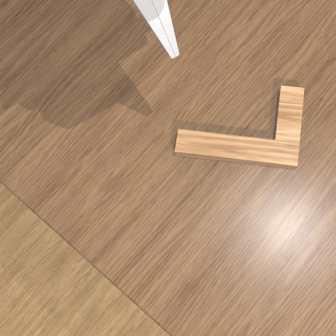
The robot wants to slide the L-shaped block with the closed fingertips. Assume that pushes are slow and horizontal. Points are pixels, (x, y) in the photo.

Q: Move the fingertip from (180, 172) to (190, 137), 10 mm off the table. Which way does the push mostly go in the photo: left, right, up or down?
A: up

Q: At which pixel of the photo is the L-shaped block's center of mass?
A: (254, 138)

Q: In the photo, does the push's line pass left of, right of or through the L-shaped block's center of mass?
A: Left of it

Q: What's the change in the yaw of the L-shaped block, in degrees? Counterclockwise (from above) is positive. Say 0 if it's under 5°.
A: -16
